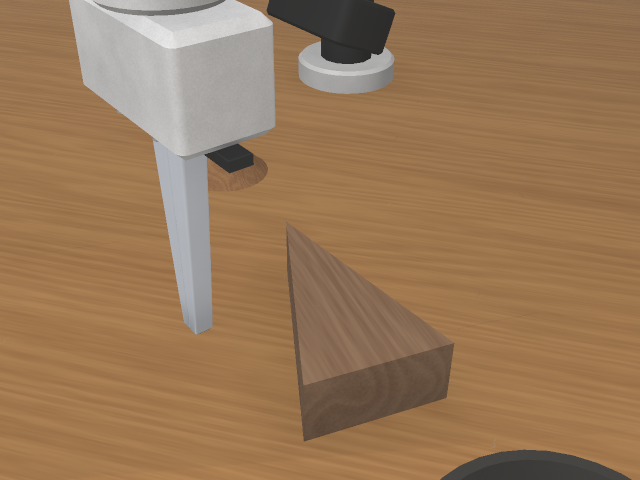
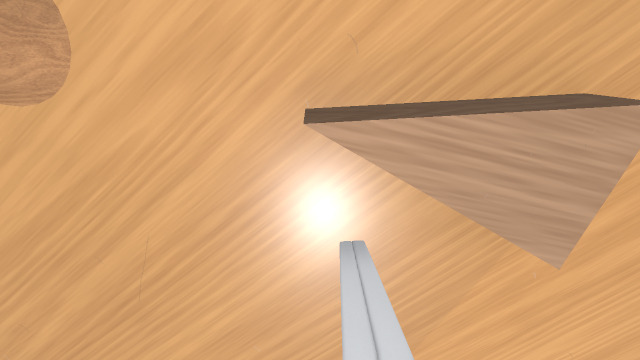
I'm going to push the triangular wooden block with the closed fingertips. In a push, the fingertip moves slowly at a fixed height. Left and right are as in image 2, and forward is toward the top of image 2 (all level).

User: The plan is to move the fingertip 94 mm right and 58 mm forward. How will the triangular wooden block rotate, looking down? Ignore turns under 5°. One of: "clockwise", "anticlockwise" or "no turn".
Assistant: anticlockwise
